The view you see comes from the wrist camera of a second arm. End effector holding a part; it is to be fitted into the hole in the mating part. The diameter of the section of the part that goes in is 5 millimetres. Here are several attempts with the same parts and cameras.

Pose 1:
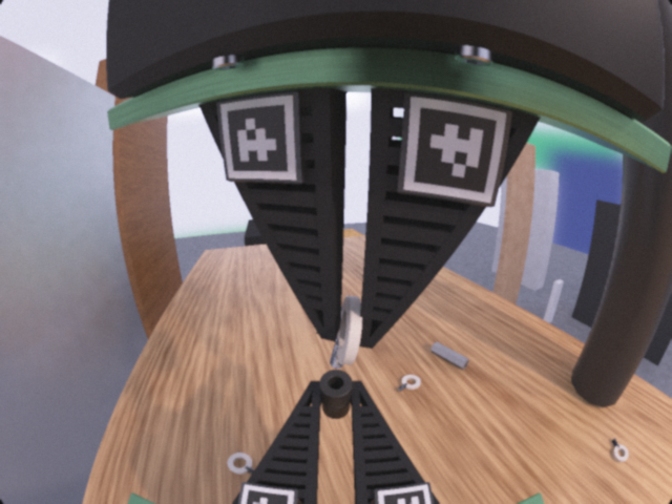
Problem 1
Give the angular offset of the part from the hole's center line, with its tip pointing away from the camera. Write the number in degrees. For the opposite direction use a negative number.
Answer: 3
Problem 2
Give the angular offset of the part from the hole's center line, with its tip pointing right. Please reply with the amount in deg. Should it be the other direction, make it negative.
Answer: -10
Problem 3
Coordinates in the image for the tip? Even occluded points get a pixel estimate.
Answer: [336, 362]
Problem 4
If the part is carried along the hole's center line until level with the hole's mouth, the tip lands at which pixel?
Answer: [336, 379]

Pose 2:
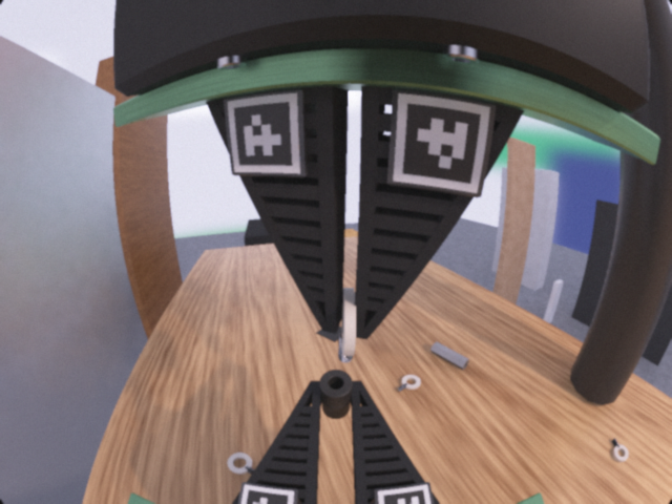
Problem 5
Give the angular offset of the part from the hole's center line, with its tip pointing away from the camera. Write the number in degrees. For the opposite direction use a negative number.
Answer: 1
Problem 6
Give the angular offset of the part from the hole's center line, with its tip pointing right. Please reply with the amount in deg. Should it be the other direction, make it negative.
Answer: -1
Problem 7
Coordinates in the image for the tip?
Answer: [345, 357]
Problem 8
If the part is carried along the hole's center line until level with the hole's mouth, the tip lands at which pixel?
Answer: [344, 374]

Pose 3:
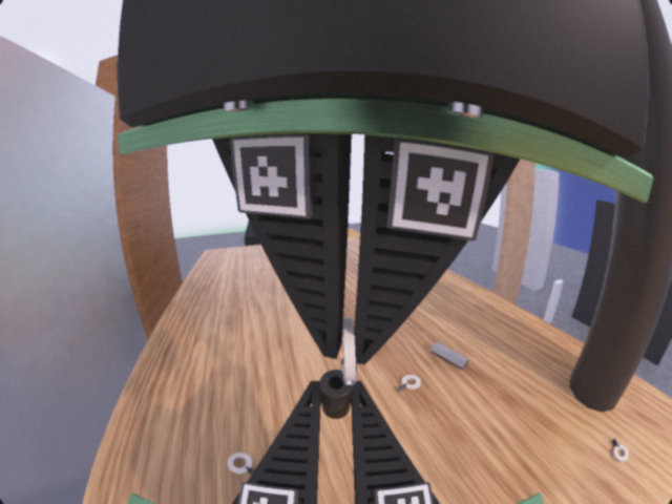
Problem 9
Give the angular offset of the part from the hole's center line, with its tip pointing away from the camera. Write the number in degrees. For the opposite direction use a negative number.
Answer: 0
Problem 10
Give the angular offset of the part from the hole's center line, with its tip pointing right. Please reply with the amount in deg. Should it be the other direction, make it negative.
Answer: 3
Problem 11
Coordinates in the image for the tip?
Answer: [349, 379]
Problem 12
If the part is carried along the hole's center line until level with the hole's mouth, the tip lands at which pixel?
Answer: [349, 384]

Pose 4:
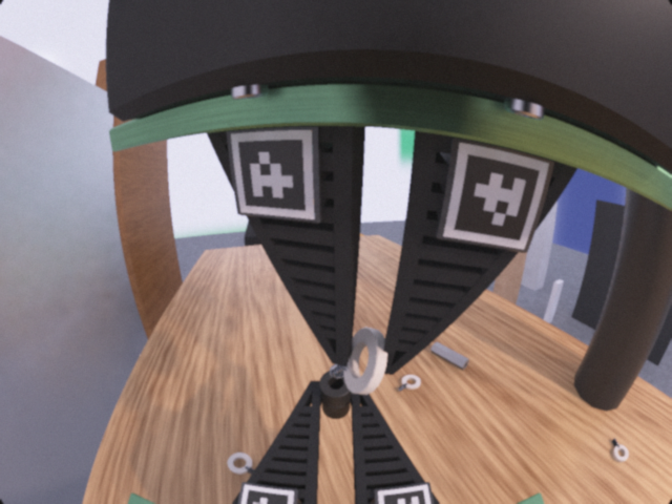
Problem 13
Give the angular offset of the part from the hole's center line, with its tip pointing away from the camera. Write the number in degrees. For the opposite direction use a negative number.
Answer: 21
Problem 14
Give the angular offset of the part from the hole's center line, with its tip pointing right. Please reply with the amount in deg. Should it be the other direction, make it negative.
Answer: -25
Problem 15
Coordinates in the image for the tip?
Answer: [335, 371]
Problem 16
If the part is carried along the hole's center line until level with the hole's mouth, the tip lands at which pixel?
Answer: [335, 382]

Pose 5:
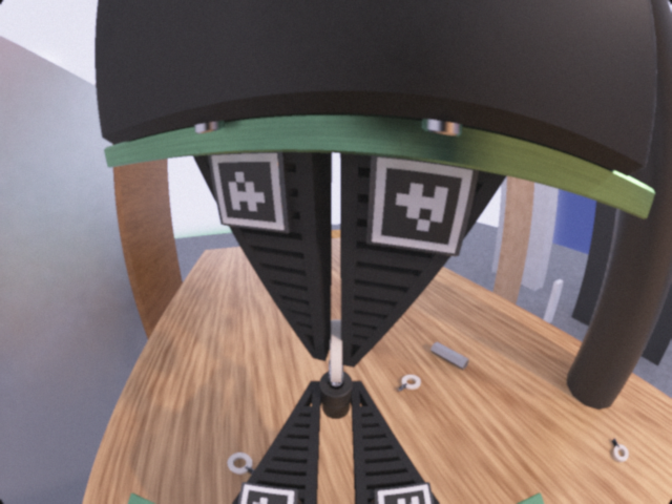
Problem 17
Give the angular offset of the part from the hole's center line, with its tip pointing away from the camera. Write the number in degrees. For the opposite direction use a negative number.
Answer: 0
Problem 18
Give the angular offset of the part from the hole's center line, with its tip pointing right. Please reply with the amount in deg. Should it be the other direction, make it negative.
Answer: 0
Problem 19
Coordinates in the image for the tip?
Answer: [335, 380]
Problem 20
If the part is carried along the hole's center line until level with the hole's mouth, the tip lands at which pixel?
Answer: [335, 382]

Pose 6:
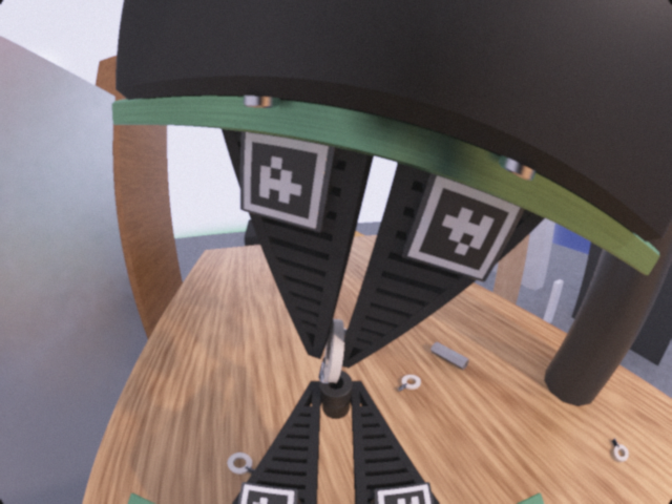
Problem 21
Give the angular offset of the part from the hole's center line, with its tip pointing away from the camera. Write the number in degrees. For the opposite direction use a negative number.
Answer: 4
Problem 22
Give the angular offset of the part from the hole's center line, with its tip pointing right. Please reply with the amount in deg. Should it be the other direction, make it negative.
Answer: -9
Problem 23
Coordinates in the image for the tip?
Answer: [325, 377]
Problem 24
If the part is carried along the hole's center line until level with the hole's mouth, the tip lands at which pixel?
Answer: [325, 381]

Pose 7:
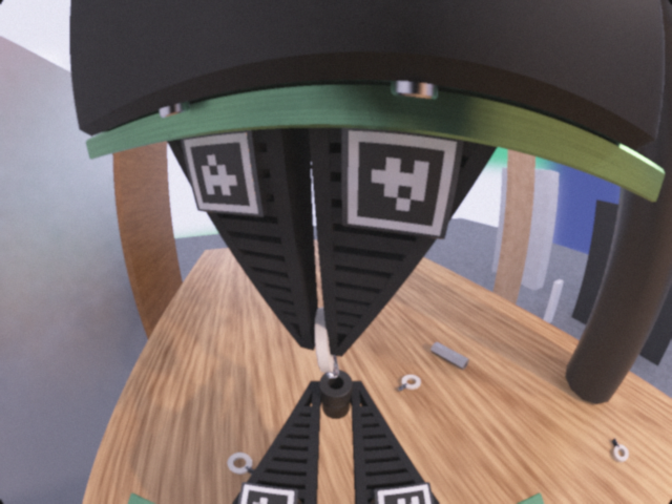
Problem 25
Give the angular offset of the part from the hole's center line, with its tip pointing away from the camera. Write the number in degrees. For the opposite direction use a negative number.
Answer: -1
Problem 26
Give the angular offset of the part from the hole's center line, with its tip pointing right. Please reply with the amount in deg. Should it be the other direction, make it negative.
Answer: 6
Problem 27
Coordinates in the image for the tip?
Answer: [332, 372]
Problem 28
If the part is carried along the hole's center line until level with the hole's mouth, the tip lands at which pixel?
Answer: [332, 381]
